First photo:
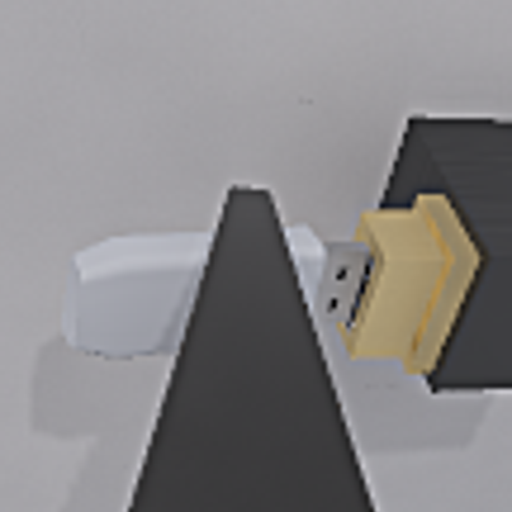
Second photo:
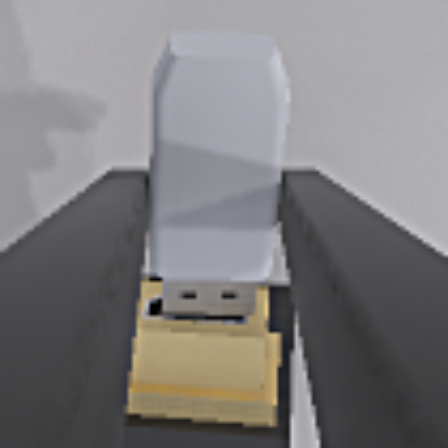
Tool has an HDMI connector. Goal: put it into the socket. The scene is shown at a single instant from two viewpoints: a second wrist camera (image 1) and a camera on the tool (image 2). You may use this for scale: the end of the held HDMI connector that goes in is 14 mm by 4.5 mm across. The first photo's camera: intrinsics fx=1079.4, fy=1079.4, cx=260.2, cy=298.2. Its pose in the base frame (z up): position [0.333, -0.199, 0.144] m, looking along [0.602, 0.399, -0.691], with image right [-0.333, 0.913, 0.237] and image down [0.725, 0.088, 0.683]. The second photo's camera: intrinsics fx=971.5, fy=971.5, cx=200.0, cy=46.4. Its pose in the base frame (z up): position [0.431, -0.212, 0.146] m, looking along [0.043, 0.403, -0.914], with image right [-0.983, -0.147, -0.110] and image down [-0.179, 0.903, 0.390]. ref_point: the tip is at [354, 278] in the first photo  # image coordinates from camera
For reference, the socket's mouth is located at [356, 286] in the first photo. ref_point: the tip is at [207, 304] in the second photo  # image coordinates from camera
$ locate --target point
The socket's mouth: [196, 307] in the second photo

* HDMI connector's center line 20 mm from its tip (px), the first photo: [240, 288]
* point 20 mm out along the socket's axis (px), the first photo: [236, 288]
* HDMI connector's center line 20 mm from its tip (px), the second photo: [213, 203]
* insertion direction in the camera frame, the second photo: [0.00, 0.92, 0.39]
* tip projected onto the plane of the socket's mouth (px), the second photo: [207, 308]
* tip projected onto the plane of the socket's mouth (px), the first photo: [358, 278]
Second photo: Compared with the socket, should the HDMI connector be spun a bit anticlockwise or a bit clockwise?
clockwise
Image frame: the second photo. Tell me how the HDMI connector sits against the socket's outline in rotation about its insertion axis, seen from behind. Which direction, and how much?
Counterclockwise, 6 degrees
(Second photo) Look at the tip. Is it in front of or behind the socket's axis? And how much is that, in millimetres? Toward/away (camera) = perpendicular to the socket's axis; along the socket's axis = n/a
0.1 mm in front
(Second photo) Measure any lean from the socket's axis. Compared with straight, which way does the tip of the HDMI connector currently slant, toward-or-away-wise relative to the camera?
Away from the camera
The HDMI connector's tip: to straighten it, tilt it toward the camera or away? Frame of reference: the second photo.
Toward, by 9°.
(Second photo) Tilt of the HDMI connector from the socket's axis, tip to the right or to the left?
left
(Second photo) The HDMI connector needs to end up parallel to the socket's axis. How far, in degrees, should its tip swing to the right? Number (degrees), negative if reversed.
2
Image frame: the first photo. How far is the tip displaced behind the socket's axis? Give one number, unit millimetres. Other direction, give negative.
-1.1
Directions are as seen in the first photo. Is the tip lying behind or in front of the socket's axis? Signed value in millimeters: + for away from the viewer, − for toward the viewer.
-1.1
